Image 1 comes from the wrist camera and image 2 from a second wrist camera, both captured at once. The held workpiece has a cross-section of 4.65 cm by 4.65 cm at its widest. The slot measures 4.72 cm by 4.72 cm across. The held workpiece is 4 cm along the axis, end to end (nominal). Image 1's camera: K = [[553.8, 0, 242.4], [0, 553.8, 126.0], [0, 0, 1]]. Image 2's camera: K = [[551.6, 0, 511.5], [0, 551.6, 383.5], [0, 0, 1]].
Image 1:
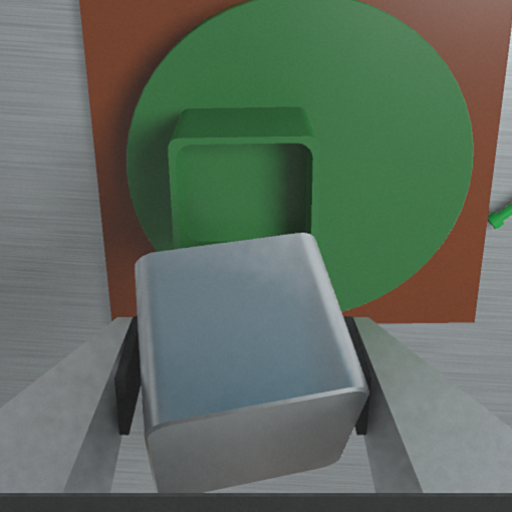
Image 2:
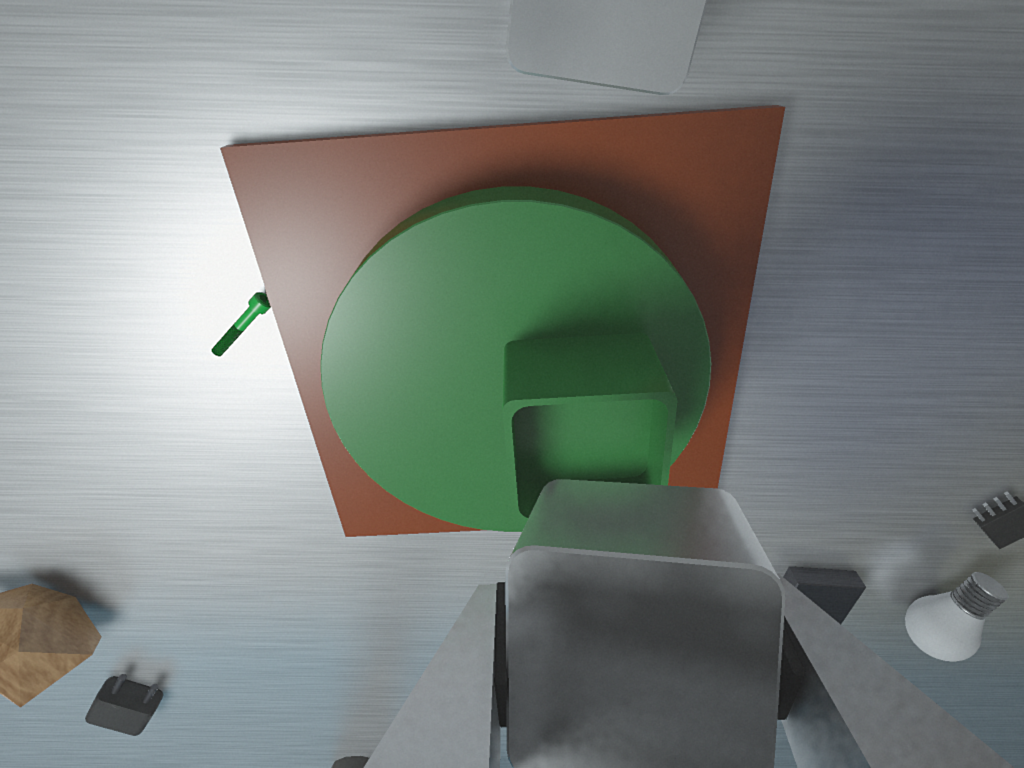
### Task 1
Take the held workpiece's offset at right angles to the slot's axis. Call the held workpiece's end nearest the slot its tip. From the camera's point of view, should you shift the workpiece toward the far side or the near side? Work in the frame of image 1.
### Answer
The near side

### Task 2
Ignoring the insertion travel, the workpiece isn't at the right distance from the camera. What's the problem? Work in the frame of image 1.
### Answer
It's too far from the camera.

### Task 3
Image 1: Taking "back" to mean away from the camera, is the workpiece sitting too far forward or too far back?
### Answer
too far back

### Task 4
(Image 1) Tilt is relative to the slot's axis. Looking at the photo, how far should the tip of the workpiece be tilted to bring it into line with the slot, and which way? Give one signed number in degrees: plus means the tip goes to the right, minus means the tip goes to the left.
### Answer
11°

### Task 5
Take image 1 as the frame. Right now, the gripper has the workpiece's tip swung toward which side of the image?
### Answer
Left

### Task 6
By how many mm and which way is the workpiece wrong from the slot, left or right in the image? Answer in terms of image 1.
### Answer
5.3 mm left

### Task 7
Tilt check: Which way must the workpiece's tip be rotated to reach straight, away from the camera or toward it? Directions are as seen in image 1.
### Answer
The tip must be rotated 25° away from the camera.
